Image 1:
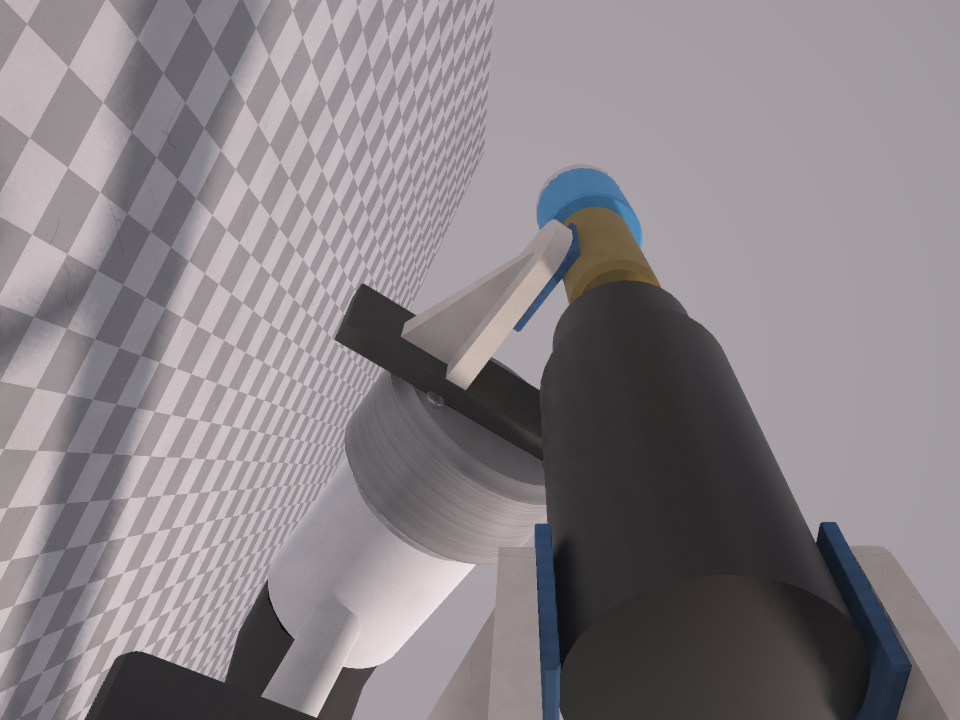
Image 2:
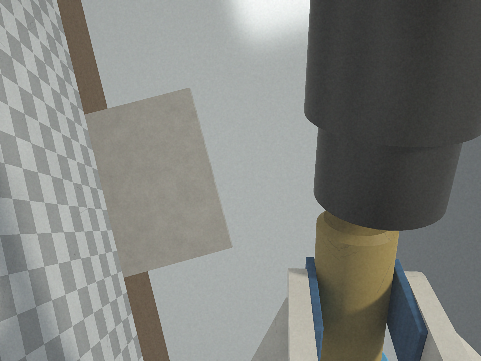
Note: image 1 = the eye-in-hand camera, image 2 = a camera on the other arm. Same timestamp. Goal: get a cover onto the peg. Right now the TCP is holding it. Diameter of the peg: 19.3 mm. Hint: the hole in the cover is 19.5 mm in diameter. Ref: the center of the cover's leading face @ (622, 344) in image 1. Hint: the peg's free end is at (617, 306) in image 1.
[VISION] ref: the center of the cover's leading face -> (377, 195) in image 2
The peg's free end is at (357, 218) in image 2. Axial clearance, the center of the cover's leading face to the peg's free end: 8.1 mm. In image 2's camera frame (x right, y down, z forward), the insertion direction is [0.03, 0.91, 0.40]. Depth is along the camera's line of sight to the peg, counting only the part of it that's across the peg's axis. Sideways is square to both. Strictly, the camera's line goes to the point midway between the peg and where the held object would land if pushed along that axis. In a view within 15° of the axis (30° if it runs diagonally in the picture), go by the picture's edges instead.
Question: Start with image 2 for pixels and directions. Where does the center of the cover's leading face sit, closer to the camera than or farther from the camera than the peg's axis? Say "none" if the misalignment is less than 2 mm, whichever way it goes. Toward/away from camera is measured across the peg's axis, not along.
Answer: closer
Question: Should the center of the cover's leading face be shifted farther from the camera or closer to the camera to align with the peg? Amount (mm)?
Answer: farther, 3.3 mm
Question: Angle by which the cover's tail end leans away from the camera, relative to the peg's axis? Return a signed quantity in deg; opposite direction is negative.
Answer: -3
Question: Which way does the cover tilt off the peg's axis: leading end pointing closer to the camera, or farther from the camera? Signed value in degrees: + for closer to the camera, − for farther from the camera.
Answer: -3
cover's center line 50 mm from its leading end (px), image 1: (662, 498)
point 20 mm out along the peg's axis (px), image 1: (632, 344)
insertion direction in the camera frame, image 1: [0.01, -0.41, 0.91]
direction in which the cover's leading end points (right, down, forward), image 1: [0.03, -0.47, 0.88]
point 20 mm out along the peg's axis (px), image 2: (364, 138)
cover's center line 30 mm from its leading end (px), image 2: (398, 57)
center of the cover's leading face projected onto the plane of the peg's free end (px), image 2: (373, 227)
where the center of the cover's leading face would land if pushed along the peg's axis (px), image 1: (616, 329)
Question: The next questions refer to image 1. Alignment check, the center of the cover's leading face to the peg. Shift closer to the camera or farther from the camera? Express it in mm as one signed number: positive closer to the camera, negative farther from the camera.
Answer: 4.7
